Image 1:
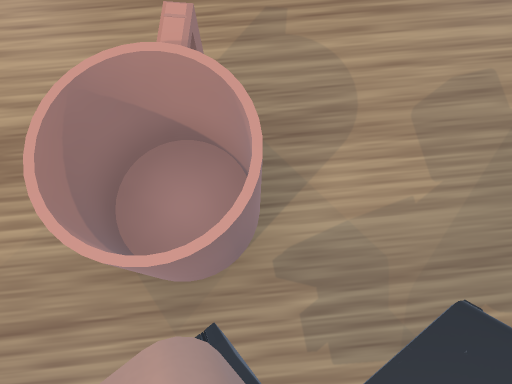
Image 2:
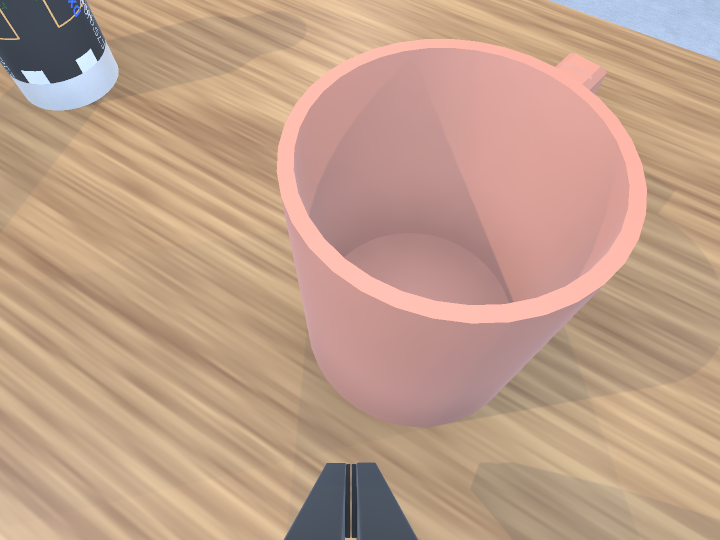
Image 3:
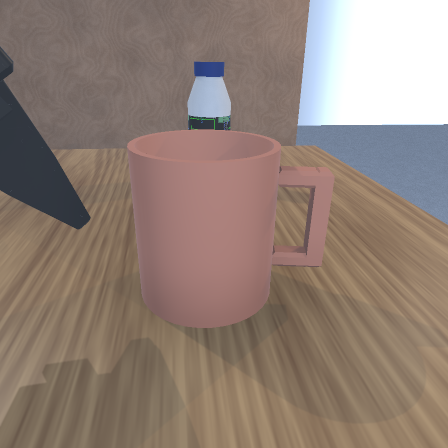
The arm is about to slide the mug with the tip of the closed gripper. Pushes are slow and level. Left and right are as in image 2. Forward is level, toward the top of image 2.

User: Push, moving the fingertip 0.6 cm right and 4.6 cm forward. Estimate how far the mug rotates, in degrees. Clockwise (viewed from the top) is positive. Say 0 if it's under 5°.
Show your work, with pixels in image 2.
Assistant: The push goes from [351, 479] to [376, 287].
In image 2, it goes mostly up.
The center of mass is at [439, 256]. Projected to the push's height, it's at [448, 230].
The push's line passes left of the center of mass.
Pushing up, left of the center of mass, turns it clockwise.
Answer: 10
